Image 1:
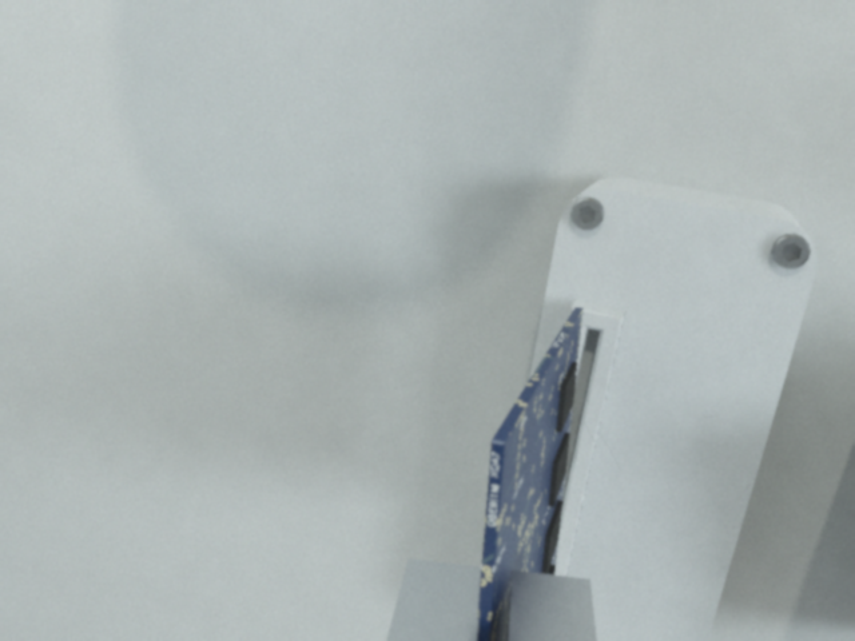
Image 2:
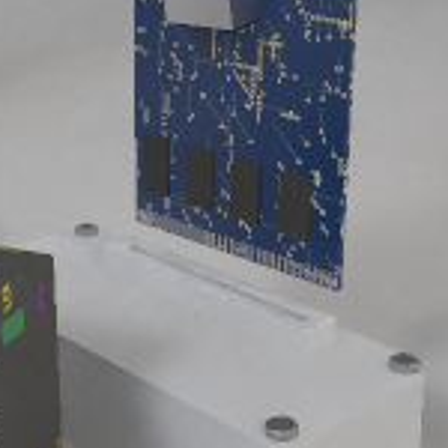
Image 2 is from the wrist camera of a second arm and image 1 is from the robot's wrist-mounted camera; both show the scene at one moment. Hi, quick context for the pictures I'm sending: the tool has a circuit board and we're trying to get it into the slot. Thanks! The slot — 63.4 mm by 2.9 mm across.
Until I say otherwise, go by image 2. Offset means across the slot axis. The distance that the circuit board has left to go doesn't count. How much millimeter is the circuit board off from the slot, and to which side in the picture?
4.9 mm to the right
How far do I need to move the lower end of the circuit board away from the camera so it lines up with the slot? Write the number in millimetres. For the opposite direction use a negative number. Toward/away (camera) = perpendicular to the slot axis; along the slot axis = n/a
+5.0
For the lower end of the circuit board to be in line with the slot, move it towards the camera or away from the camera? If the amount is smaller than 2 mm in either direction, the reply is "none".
away
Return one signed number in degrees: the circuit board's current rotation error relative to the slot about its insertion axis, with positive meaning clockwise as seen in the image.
-5
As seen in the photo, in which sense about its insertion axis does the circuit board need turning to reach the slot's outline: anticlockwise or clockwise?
clockwise
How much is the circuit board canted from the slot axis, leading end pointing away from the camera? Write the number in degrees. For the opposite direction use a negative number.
+1
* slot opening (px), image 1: (564, 468)
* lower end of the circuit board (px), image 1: (563, 455)
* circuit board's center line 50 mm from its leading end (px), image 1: (512, 588)
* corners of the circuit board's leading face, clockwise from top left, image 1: (574, 311), (583, 312), (553, 585), (546, 584)
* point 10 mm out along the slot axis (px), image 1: (556, 488)
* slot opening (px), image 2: (210, 277)
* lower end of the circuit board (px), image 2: (231, 253)
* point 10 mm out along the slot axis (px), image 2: (210, 239)
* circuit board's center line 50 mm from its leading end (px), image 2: (235, 46)
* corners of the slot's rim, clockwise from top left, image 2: (123, 244), (131, 242), (312, 316), (303, 320)
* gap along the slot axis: 8.5 mm
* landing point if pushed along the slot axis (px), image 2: (231, 286)
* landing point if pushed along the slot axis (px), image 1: (570, 438)
